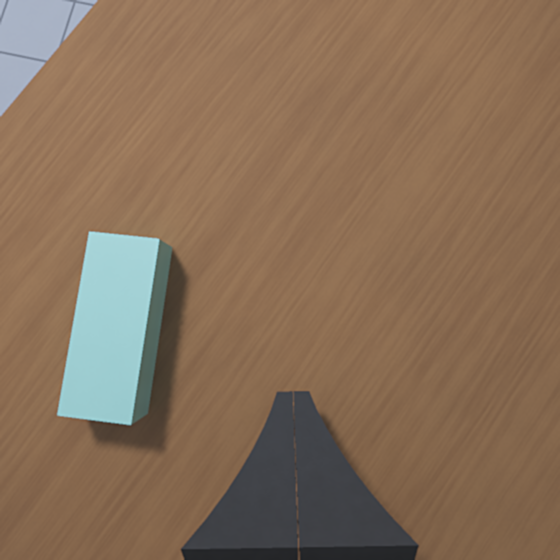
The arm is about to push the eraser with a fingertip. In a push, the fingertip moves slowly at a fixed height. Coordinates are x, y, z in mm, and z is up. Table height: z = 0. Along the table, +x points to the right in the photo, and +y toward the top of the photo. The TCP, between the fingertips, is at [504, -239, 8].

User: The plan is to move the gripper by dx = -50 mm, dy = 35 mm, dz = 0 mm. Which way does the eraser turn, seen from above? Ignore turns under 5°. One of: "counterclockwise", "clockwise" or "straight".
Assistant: counterclockwise

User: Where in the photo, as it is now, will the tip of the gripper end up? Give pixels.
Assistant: [137, 283]

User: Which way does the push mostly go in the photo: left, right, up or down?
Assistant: left
